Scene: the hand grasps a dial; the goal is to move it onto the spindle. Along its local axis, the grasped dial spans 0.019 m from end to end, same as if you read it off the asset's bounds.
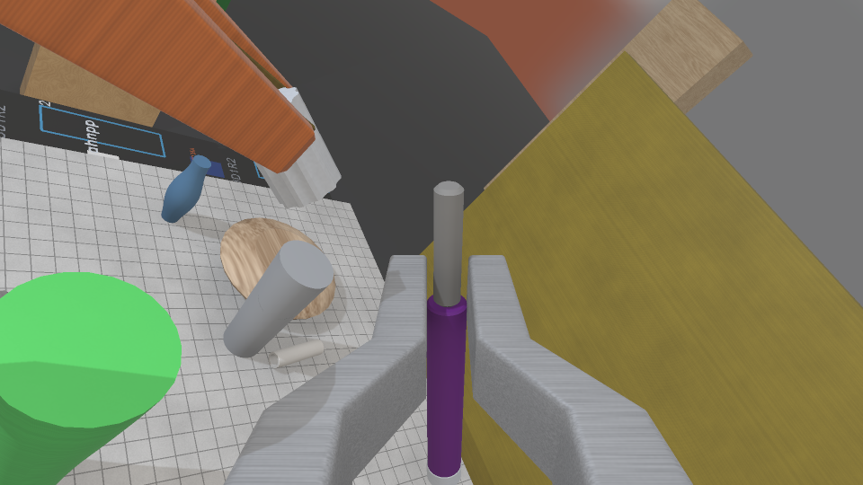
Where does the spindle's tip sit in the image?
x=448, y=185

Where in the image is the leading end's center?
x=310, y=187

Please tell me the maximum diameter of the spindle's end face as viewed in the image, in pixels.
22 px

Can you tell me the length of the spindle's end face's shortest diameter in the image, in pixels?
9 px

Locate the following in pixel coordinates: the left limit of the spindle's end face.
x=438, y=185

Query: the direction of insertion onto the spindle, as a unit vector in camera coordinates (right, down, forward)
[0.00, 0.87, 0.50]

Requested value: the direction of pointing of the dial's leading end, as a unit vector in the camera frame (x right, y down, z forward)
[0.32, 0.74, 0.59]

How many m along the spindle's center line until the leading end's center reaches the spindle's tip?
0.0025 m

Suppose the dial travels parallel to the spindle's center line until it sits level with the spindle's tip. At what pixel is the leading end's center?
x=311, y=198

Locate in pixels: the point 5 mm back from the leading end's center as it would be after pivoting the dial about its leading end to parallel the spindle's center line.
x=307, y=165

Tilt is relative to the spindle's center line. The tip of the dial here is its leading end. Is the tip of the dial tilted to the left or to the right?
The tip is tilted to the right.

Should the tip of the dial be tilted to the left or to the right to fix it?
The tip should be tilted to the left.

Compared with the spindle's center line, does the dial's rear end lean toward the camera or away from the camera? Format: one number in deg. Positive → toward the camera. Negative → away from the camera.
6

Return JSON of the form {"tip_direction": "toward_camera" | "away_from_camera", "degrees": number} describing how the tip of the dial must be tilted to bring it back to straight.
{"tip_direction": "toward_camera", "degrees": 6}

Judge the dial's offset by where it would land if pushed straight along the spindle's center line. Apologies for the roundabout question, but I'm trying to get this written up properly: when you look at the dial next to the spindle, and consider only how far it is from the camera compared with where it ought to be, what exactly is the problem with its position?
It's too close to the camera

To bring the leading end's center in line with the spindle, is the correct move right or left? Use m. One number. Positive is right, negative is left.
0.0300

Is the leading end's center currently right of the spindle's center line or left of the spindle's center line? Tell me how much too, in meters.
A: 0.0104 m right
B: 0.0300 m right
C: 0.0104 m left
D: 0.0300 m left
D
